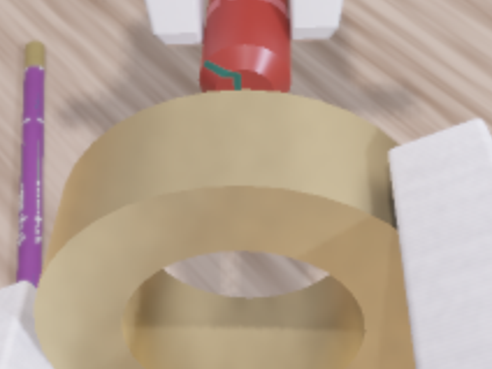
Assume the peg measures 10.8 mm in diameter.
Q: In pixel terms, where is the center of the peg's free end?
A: [244, 92]

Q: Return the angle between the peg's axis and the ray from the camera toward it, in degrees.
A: 42.0°

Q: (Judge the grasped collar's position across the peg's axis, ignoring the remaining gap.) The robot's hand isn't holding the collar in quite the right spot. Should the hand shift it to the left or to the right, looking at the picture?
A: It should shift it to the left.

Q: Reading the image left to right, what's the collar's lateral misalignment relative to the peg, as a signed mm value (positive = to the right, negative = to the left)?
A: +1.1 mm

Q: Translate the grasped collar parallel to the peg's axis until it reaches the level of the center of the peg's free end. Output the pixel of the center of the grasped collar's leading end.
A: [254, 76]

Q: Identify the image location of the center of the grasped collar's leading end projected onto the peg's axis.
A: [236, 245]

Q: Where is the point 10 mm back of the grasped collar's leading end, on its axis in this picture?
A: [244, 322]

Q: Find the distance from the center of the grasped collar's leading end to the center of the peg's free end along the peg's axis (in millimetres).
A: 21.7 mm

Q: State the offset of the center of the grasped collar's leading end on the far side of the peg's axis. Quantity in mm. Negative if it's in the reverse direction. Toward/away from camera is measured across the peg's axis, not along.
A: -2.5

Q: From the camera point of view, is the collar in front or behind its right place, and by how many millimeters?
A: In front, 2.5 mm

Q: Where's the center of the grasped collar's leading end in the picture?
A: [248, 228]

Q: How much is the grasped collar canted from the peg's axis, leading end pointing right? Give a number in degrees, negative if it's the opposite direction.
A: 0.0

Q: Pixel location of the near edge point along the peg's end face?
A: [245, 69]
